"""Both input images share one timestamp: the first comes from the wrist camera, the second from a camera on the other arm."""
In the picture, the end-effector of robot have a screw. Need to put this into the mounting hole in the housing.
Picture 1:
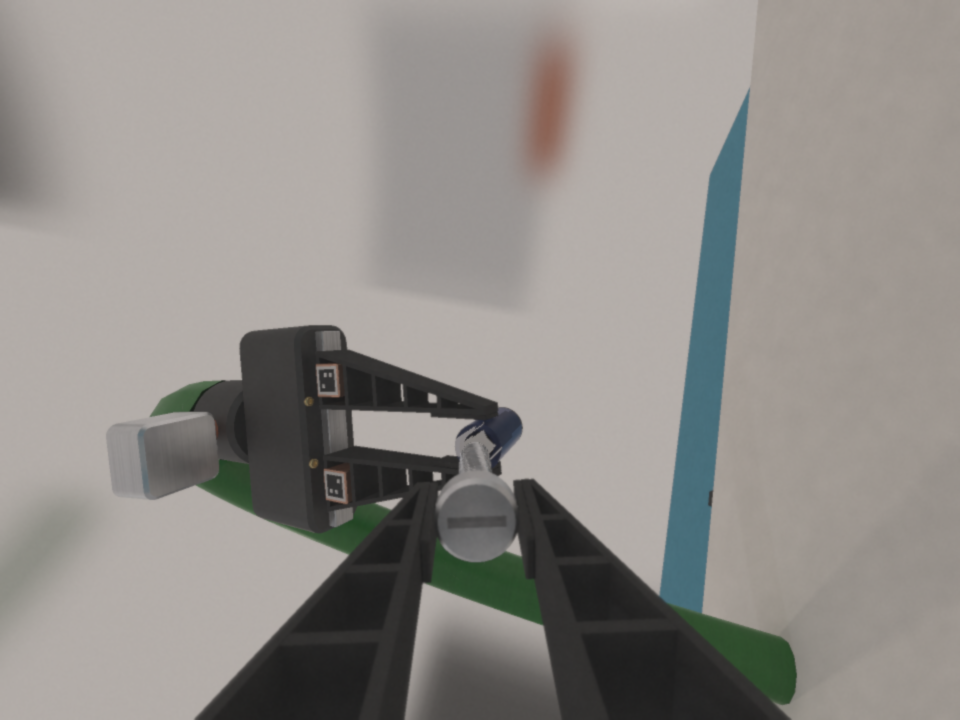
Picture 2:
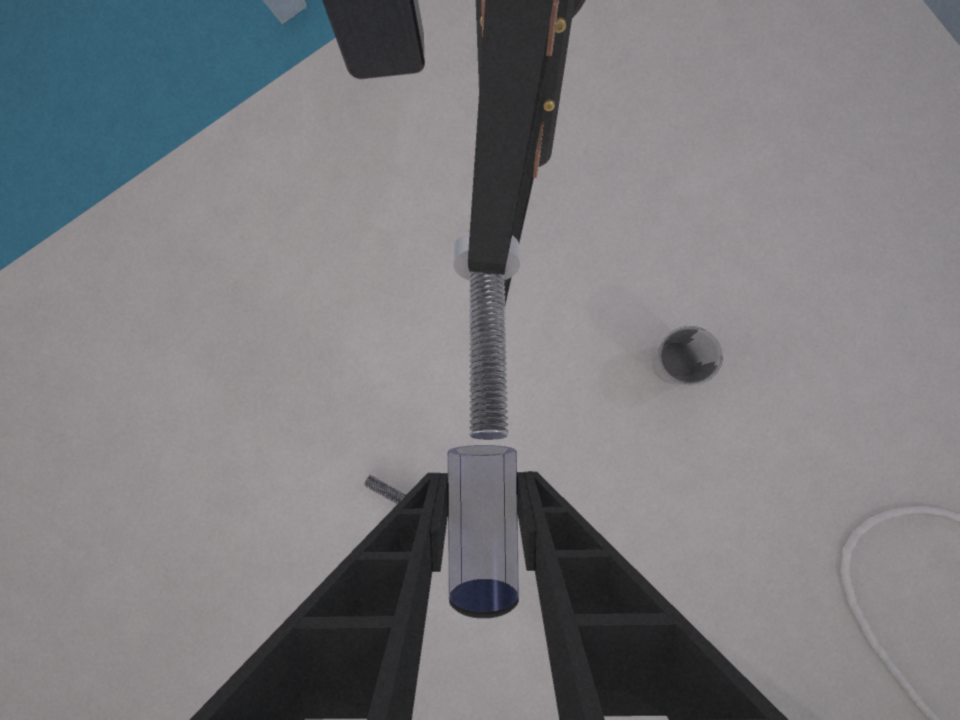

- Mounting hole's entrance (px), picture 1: (477, 447)
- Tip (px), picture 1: (474, 455)
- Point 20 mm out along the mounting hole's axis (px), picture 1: (461, 461)
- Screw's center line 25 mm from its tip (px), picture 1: (475, 474)
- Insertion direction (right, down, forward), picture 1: [0.30, -0.07, 0.95]
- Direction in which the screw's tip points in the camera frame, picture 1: [-0.02, -0.06, 1.00]
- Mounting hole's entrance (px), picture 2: (481, 450)
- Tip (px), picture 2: (489, 436)
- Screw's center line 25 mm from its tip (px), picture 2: (488, 357)
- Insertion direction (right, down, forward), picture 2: [0.01, 1.00, -0.03]
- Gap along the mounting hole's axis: 4 mm
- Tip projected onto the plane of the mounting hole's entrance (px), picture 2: (489, 449)
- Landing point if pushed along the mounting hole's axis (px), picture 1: (477, 453)

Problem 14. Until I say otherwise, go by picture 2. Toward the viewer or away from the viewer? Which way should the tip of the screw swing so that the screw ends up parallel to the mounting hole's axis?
Away

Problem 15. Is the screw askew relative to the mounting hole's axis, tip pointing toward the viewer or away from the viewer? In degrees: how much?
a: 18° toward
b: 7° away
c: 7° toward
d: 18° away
a

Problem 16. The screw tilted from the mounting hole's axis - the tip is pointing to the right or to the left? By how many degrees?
0°
